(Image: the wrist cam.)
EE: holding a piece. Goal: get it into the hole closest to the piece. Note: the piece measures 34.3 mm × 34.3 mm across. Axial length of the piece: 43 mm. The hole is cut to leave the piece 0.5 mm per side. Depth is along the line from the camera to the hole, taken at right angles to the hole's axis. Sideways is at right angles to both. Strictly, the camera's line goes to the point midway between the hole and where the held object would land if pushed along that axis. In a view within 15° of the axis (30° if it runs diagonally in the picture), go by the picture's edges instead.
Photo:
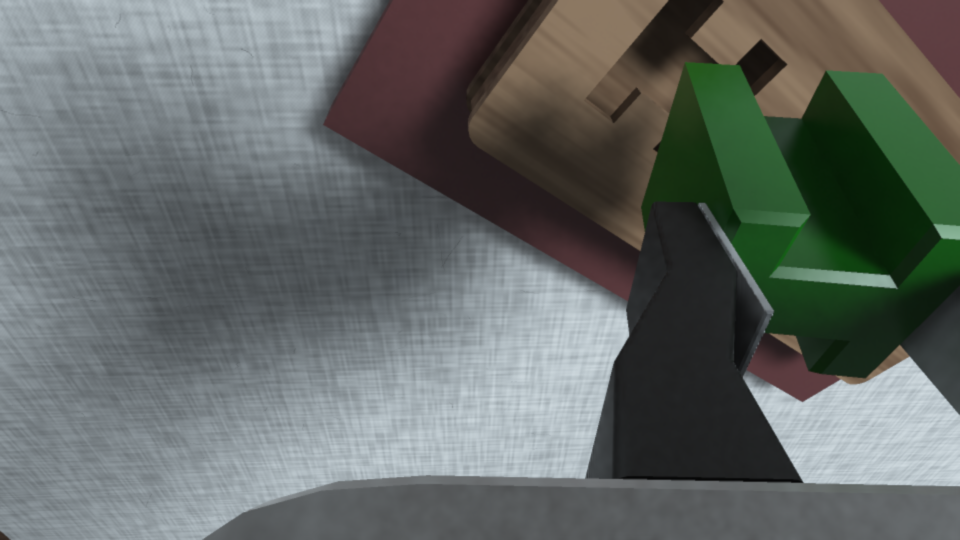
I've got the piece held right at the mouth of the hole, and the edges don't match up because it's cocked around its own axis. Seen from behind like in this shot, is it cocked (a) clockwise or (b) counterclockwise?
b
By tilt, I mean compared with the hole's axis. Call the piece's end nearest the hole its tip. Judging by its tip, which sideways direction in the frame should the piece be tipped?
Left
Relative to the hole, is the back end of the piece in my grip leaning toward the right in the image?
No
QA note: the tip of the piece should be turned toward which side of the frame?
Left
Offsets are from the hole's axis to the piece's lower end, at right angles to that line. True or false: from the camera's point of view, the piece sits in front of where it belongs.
False
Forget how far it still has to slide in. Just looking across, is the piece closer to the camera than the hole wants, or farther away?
farther away
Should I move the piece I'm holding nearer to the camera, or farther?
I should move it nearer.
